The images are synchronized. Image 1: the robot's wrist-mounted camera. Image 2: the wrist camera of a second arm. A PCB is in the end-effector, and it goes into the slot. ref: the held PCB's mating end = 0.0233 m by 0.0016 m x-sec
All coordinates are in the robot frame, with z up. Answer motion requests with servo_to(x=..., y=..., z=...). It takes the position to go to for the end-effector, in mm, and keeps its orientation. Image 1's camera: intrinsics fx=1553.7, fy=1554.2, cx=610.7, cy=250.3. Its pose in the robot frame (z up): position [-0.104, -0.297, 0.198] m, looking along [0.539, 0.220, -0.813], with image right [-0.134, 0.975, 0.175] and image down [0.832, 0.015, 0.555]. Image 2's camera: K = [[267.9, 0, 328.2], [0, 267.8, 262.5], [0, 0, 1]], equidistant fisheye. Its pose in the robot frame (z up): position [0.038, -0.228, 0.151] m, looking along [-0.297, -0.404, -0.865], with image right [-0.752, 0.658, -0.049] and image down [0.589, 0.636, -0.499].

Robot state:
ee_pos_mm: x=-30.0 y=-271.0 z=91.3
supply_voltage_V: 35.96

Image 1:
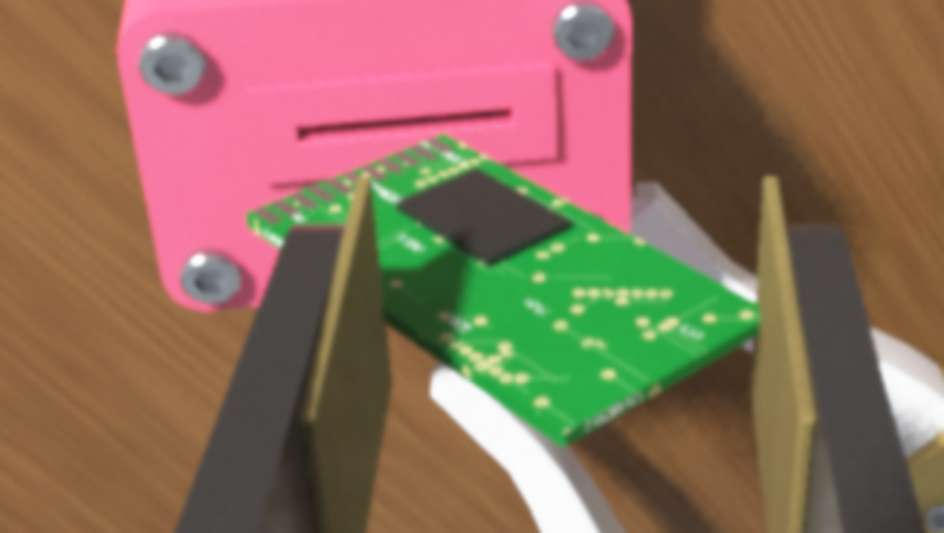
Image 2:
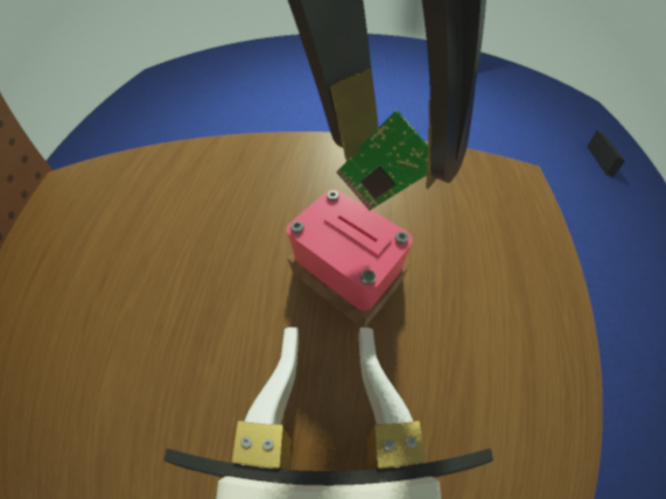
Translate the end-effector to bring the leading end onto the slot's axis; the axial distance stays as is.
servo_to(x=-26.1, y=-263.8, z=91.3)
